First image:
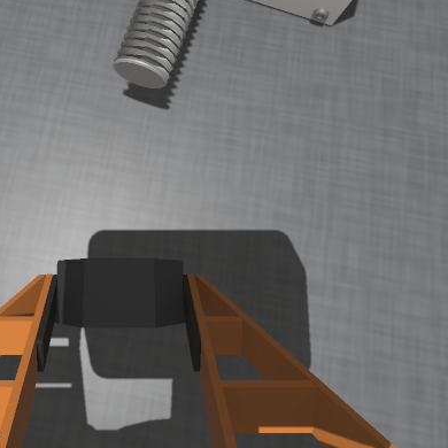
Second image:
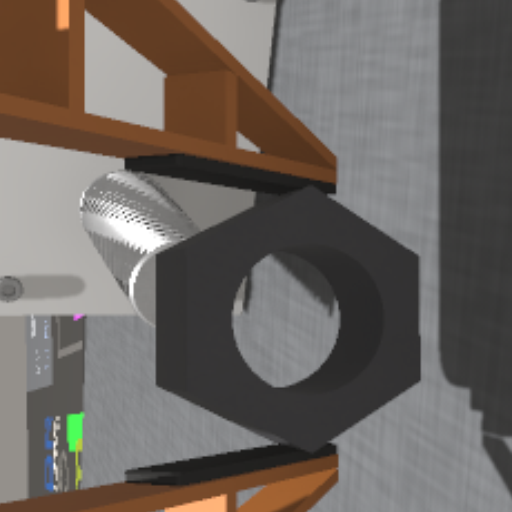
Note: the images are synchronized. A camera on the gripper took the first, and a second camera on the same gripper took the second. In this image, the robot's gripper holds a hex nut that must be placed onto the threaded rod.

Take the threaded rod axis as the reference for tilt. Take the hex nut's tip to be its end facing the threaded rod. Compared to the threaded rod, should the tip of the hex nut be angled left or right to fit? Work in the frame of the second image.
Right.
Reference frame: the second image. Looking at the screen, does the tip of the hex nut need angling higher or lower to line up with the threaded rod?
Higher
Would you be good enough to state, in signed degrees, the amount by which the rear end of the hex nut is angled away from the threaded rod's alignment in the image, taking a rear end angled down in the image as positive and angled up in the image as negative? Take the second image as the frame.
-19°
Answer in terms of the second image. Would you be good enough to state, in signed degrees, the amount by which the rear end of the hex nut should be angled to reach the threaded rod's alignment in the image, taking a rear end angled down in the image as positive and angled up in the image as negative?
+19°
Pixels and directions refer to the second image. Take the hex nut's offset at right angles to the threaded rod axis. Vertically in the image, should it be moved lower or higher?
Lower
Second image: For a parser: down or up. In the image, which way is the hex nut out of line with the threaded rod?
up
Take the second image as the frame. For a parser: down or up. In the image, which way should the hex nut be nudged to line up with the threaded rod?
down
